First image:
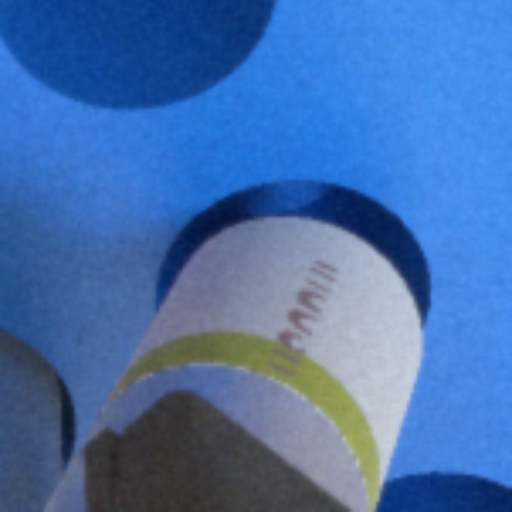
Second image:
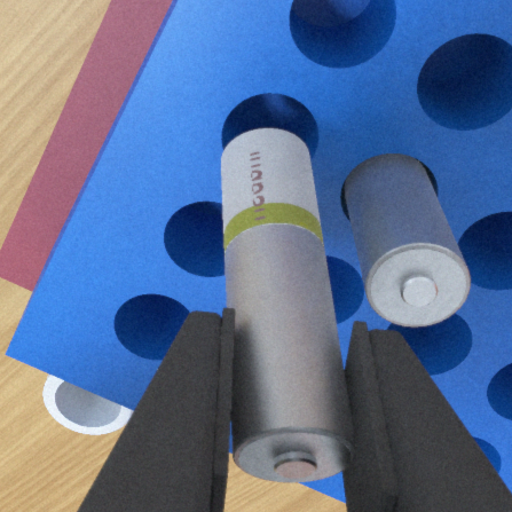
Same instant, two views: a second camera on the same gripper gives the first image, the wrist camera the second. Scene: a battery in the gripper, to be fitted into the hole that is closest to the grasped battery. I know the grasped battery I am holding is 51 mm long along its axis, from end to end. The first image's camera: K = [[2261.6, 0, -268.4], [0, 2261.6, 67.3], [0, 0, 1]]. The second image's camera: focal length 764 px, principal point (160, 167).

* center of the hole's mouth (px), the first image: (291, 297)
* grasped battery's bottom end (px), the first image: (294, 329)
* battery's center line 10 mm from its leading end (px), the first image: (261, 405)
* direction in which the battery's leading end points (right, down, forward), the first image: [0.40, -0.31, 0.86]
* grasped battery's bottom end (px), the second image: (264, 159)
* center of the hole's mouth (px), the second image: (269, 138)
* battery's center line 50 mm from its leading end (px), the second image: (294, 459)
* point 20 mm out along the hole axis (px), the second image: (271, 195)
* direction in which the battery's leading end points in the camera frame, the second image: [0.03, -0.70, 0.71]
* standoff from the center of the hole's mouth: 5.6 mm
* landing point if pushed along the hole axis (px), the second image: (264, 144)
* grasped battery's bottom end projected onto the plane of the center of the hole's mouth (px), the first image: (284, 277)
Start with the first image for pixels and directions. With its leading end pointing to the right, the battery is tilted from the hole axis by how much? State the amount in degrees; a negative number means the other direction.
14.6
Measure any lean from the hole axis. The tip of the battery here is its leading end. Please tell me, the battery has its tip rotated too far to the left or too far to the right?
Too far to the right.
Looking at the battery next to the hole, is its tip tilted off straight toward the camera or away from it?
Its tip is tilted off away from the camera.
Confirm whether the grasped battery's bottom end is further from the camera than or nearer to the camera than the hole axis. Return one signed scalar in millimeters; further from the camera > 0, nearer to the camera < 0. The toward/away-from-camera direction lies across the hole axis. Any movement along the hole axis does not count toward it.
-1.5
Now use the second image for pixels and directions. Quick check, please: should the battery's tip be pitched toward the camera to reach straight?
No
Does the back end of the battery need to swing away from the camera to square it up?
No
